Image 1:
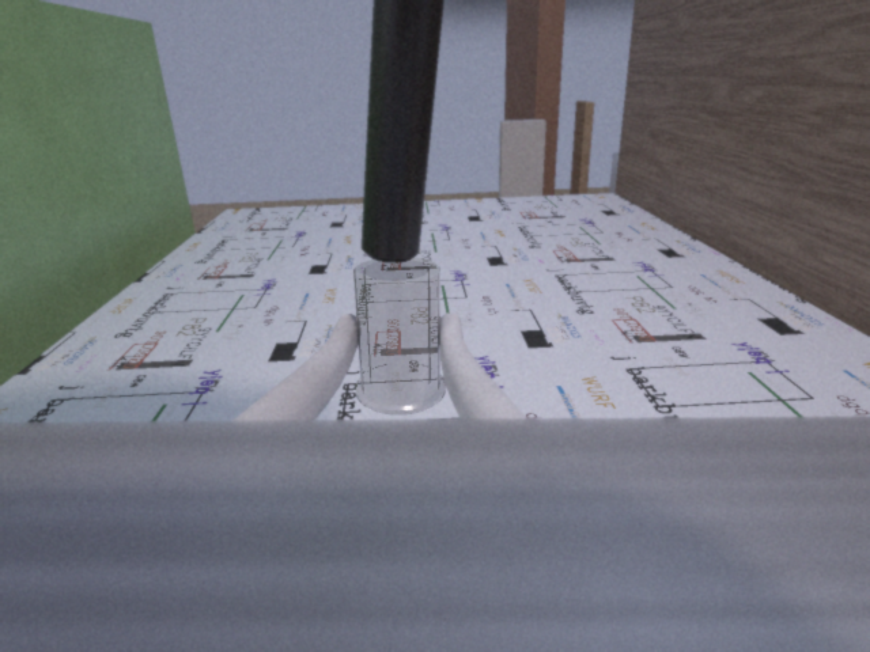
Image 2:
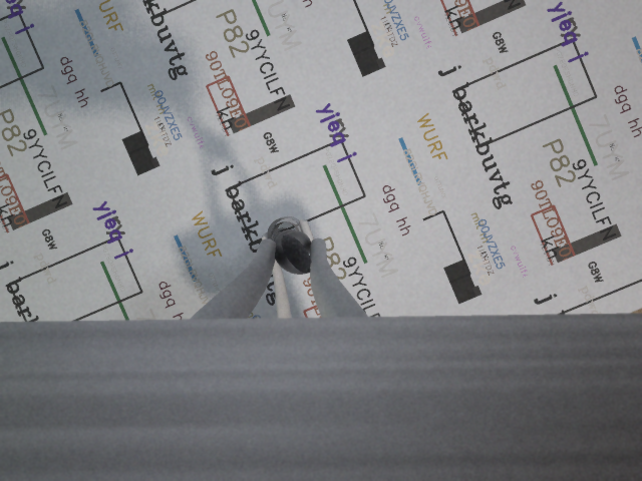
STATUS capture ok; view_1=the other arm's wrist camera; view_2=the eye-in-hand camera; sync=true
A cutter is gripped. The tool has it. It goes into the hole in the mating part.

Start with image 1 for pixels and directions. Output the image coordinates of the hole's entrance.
(396, 269)

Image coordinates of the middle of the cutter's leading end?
(389, 254)

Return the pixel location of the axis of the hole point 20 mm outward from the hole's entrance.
(393, 180)

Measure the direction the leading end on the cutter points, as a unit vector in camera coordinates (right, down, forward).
[-0.10, 0.89, 0.44]

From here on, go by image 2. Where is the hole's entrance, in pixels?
(284, 235)

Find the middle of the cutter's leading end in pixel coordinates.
(282, 239)

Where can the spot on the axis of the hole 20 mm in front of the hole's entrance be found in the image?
(281, 236)

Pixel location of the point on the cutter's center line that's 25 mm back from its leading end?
(284, 240)

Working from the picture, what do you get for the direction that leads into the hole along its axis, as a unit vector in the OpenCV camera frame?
[0.00, -0.02, 1.00]

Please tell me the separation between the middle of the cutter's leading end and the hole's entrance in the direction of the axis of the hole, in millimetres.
4.2

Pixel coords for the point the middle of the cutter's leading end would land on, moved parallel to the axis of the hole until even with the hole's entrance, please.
(283, 238)

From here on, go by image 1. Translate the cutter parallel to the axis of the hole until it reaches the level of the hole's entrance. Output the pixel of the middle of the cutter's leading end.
(390, 272)

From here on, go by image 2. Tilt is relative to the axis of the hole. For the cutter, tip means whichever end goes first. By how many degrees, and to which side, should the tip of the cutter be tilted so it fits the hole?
6.8° to the right

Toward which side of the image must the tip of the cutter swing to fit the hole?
Right

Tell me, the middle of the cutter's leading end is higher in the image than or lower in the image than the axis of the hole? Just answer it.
Lower

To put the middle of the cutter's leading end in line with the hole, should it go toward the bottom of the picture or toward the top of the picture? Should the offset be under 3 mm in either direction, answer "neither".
neither
